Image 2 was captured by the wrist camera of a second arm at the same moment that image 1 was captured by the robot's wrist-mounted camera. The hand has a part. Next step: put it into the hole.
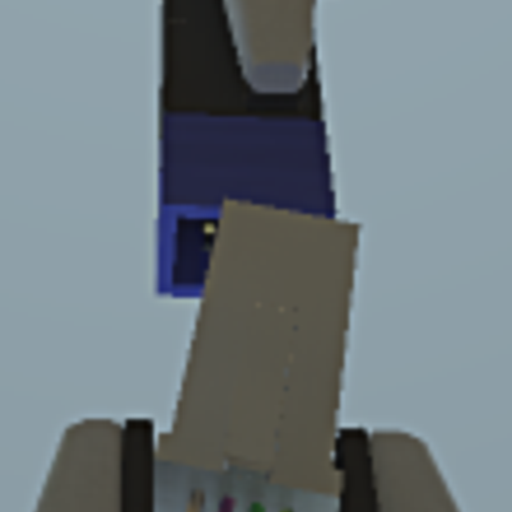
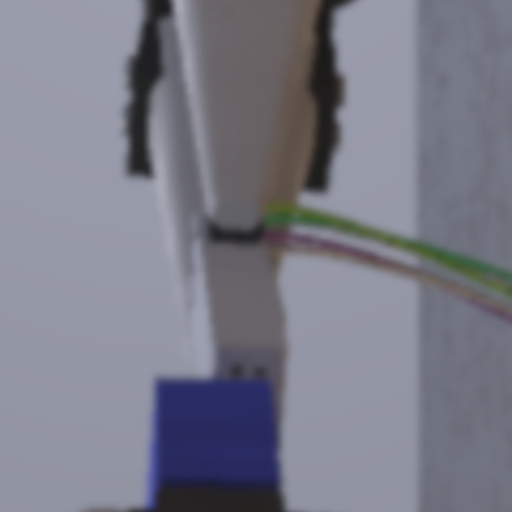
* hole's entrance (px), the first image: (245, 254)
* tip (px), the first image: (288, 239)
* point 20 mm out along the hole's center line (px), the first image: (256, 471)
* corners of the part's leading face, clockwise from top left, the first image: (225, 196), (360, 221), (352, 283), (219, 257)
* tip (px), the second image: (246, 404)
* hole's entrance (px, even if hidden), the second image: (207, 447)
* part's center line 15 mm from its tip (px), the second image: (232, 318)
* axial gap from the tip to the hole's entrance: 1.5 mm
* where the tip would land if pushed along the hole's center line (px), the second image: (247, 417)
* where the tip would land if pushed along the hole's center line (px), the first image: (287, 226)

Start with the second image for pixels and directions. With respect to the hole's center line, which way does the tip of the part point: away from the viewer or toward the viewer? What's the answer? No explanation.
toward

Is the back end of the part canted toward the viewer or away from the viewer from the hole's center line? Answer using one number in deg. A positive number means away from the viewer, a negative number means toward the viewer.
11

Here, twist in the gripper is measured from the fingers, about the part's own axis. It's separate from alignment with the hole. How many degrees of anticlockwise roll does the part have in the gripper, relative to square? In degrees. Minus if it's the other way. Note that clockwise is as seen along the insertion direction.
0

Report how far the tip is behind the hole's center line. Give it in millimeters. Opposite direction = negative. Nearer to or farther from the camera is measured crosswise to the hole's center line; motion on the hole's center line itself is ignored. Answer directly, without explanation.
-2.8

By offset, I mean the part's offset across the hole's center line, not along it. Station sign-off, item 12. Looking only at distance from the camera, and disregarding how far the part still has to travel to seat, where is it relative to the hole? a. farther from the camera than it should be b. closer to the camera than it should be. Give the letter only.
b

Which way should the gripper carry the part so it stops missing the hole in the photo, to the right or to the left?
It should carry it to the left.

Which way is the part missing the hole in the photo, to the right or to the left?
It's missing it to the right.
